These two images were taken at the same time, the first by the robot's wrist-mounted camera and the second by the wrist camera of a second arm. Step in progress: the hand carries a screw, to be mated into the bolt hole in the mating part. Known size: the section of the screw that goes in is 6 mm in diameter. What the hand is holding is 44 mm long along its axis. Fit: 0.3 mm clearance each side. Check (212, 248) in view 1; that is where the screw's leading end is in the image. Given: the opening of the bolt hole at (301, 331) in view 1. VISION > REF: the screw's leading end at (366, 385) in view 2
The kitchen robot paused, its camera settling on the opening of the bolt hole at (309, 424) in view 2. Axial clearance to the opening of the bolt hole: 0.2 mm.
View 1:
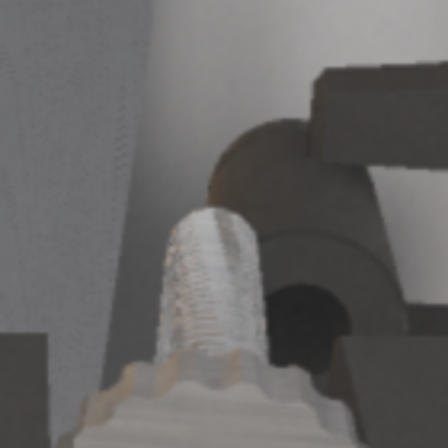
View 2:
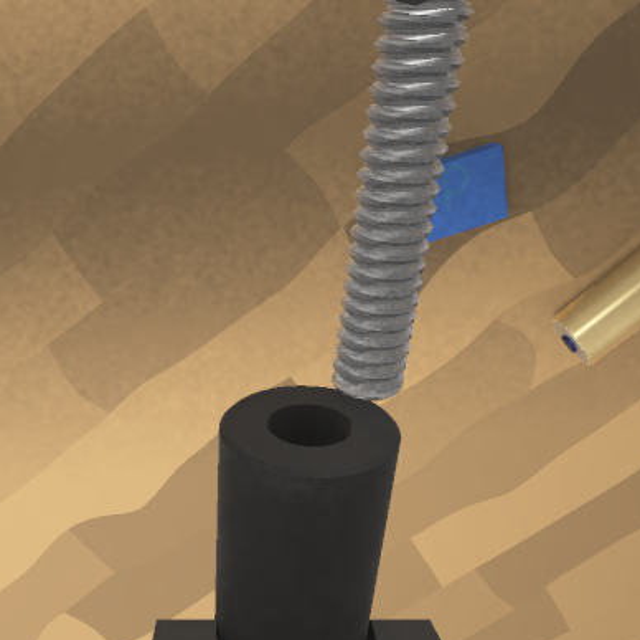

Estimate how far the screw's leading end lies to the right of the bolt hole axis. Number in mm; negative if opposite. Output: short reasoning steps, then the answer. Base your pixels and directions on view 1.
Tip at (212, 248), bolt hole at (301, 331)
Gap along the axis ≈ 0.2 mm
Pushed straight in, it lands at (212, 248)
Its miss has a component of 88.3 px to the left
Scale that way ≈ 15.33 px/mm
Offset = 88.3 / 15.33 = 5.8 mm
So: -5.8
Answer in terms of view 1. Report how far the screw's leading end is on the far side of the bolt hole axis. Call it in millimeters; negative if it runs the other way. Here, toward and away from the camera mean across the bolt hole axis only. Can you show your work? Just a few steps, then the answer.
View 1: tip at (212, 248), bolt hole at (301, 331)
View 2: tip at (366, 385), bolt hole at (309, 424)
Let g be the gap along the axis, d the offset away from view 1's camera, and s the offset to the right in view 1
s ≈ -5.8 mm
In view 1 it looks -5.8 mm out along the axis: 0.34 g + 0.94 d + 0.07 s = -5.8
In view 2 it looks 3.5 mm out along the axis: 0.88 g - 0.11 d - 0.46 s = 3.5
Solving: g = 0.2 mm, d = -5.8 mm
So: -5.8
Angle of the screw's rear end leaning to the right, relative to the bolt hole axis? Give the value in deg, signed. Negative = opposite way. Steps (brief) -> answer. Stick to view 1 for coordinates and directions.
Tip at (212, 248)
30 mm back along its center line: (212, 420)
If it were straight, that would be at (198, 426)
The difference has a component of 14.0 px to the right
At about 20.67 px/mm, that's 14.0 / 20.67 = 0.7 mm
Its rear end leans asin(0.7 / 30) = 1° that way, so its tip points to the left
So: 1
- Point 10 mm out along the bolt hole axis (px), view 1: (305, 386)
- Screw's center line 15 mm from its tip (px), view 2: (396, 193)
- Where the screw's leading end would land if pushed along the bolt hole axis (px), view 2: (365, 387)
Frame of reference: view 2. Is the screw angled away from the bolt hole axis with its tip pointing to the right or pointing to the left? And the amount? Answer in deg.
Left, 1°
